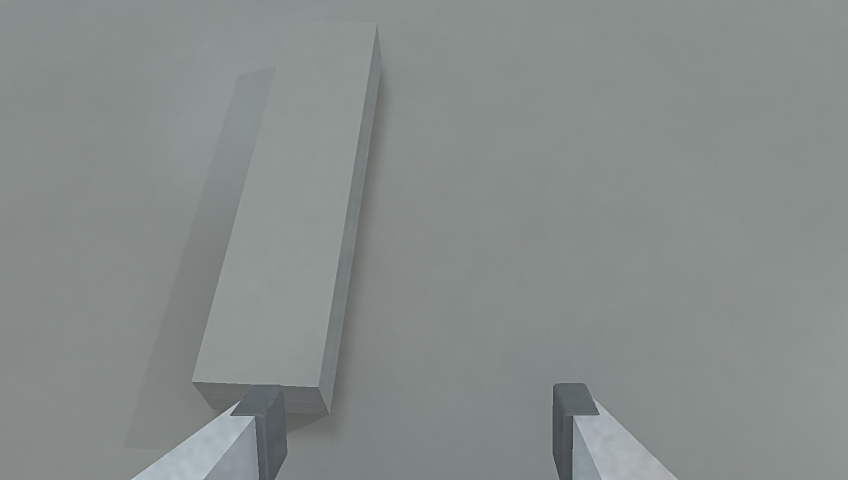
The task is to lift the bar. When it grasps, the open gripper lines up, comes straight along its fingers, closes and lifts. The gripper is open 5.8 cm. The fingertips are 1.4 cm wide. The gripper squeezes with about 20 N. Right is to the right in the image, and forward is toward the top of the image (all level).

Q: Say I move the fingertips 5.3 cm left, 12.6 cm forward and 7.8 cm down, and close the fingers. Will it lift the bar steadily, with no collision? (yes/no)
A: yes
